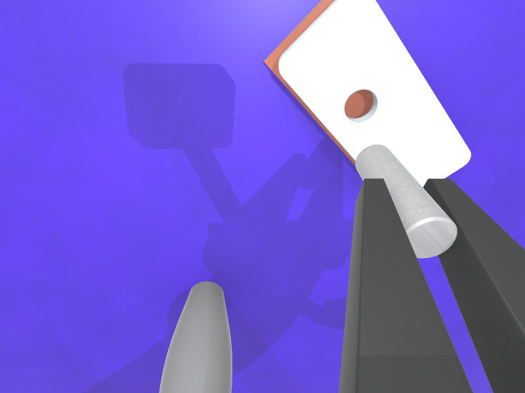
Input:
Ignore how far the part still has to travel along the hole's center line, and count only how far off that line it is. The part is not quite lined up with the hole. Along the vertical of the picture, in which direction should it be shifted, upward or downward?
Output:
Upward
